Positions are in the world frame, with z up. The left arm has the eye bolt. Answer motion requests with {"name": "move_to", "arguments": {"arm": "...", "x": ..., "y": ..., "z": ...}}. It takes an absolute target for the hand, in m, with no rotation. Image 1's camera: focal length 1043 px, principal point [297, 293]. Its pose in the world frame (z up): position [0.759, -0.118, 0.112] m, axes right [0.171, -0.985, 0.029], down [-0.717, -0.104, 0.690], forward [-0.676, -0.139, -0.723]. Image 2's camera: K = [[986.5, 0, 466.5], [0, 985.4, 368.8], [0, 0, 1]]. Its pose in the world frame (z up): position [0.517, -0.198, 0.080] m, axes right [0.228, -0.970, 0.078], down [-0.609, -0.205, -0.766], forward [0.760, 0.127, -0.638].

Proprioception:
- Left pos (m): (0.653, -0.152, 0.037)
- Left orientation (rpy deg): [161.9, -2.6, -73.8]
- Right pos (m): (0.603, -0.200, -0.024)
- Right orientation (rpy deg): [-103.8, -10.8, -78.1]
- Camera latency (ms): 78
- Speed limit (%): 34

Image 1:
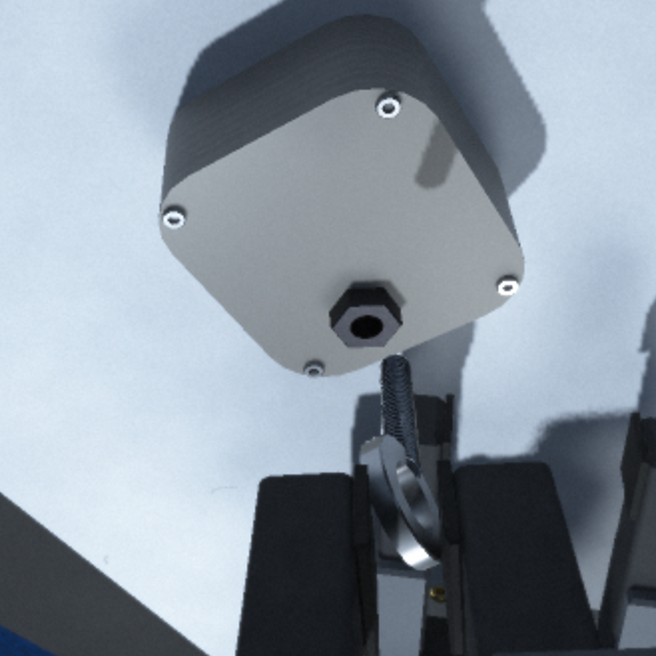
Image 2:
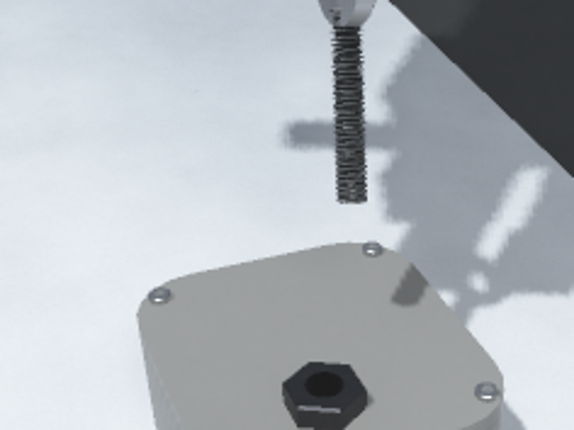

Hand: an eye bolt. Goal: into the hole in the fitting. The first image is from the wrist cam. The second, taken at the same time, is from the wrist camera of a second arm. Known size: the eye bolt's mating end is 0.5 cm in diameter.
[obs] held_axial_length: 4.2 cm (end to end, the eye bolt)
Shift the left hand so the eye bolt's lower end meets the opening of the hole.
{"name": "move_to", "arguments": {"arm": "left", "x": 0.637, "y": -0.153, "z": 0.013}}
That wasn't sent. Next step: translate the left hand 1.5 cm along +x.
{"name": "move_to", "arguments": {"arm": "left", "x": 0.668, "y": -0.152, "z": 0.037}}
